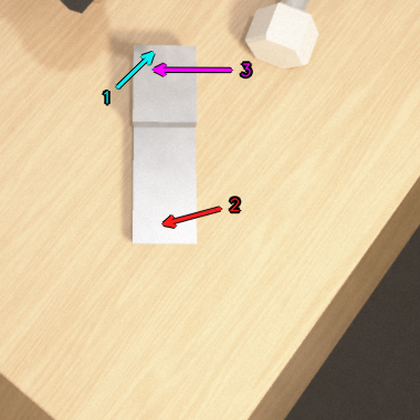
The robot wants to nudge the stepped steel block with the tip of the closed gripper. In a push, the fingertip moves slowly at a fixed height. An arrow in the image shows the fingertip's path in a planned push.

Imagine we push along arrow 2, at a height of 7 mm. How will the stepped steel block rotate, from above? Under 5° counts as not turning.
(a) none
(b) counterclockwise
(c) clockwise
c
